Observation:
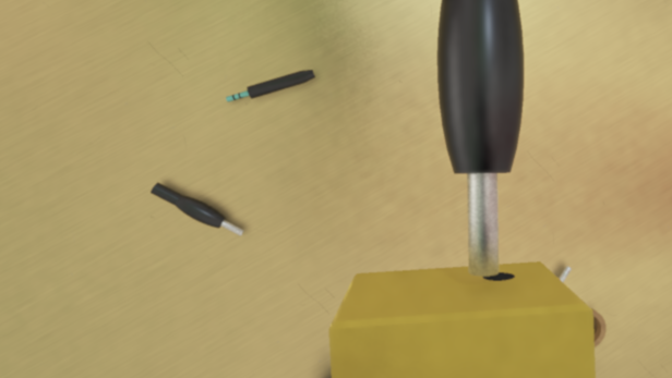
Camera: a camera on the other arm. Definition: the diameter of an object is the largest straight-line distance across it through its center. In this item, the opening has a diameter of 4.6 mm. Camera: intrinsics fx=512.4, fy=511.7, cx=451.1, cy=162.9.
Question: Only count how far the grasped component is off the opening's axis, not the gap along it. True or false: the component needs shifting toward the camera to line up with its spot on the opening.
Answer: False
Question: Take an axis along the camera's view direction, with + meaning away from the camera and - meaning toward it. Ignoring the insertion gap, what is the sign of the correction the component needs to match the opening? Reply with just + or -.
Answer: +
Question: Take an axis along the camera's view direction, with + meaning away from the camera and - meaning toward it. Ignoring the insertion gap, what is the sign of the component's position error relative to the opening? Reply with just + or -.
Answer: -
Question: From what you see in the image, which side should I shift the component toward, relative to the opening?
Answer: The right
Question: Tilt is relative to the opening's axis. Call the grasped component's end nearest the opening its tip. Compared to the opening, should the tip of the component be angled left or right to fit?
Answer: Right.
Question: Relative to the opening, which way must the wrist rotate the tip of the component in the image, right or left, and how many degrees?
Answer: Right, 2 degrees
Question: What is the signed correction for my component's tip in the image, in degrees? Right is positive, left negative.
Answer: 2°
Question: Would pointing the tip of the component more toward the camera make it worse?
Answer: Yes
